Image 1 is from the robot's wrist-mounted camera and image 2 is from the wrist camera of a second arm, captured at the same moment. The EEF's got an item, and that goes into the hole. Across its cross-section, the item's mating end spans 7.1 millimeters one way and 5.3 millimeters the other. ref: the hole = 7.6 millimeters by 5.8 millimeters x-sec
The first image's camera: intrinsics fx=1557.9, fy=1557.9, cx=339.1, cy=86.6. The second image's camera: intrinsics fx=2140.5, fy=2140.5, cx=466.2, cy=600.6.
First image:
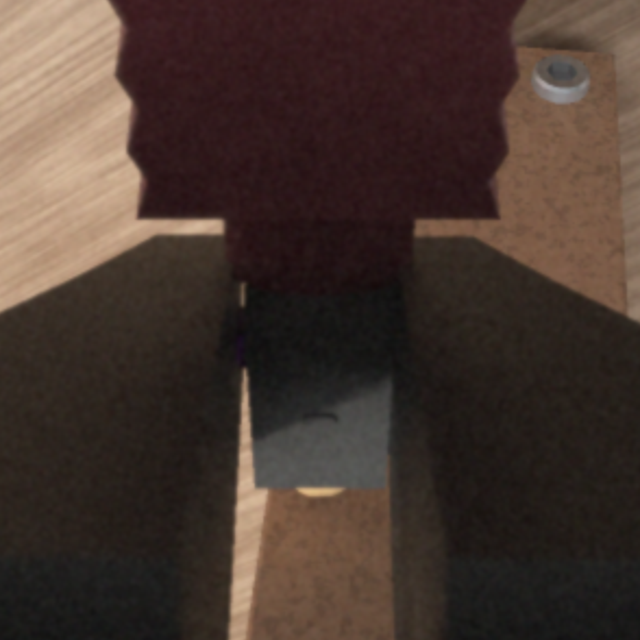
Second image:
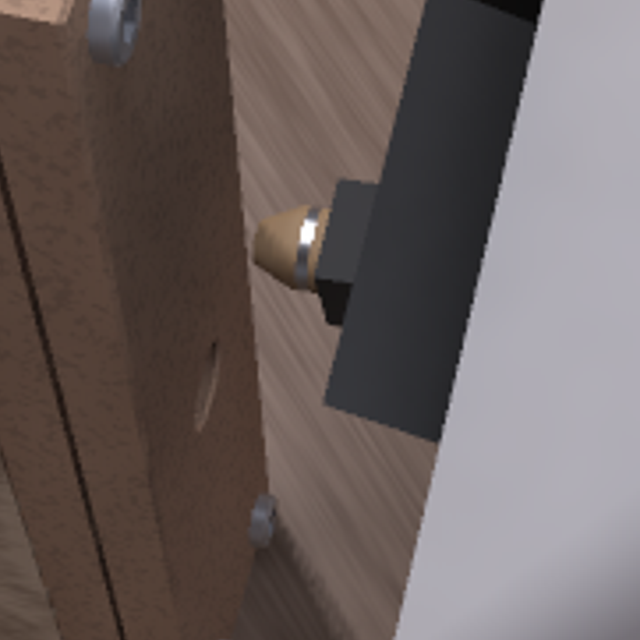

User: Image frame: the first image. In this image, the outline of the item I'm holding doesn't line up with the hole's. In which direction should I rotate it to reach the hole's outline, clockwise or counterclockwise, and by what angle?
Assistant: Clockwise, 6°.

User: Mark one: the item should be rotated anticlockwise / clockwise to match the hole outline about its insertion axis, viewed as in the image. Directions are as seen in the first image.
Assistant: clockwise

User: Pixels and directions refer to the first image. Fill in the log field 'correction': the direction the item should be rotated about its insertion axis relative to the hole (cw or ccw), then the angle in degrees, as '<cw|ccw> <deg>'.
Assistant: cw 6

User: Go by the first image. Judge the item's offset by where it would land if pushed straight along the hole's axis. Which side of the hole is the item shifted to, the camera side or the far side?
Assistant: The camera side, 7.7 mm.

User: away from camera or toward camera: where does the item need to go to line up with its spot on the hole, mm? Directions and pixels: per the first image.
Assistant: away from camera, 7.7 mm

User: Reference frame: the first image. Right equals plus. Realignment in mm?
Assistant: 9.7 mm

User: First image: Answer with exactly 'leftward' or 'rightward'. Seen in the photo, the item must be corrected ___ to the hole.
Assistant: rightward

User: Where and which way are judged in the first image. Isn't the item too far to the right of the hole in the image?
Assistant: No

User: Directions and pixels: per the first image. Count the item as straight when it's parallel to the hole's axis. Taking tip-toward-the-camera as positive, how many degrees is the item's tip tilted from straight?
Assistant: -5 degrees

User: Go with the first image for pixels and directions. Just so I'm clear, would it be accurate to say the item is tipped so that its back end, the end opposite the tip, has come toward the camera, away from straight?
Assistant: Yes
